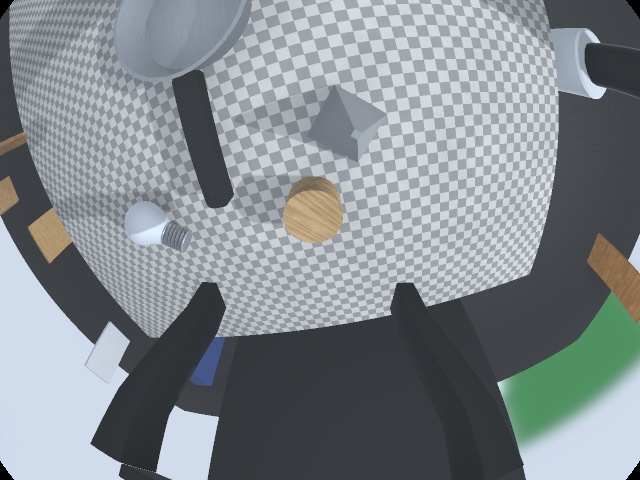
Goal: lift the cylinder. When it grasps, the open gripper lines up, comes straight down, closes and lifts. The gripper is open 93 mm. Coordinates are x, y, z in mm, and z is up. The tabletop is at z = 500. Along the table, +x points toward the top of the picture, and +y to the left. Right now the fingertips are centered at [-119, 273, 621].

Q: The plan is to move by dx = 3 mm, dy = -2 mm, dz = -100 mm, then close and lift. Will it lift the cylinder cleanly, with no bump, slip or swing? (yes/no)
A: yes

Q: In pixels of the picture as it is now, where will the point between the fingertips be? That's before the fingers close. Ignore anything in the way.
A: [313, 207]

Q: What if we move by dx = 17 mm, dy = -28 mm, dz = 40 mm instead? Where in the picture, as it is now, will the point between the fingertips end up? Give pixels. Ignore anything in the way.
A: [375, 346]

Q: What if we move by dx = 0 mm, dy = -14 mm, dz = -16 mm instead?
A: [331, 278]

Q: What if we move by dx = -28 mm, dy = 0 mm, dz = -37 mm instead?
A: [309, 287]

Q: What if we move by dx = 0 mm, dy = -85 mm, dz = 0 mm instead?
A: [454, 293]

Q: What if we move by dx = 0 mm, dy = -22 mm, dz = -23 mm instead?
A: [344, 270]

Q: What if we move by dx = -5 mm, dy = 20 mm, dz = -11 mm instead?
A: [272, 290]

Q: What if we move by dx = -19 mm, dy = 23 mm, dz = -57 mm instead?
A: [280, 258]

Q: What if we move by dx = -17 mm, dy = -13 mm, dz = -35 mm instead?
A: [328, 277]
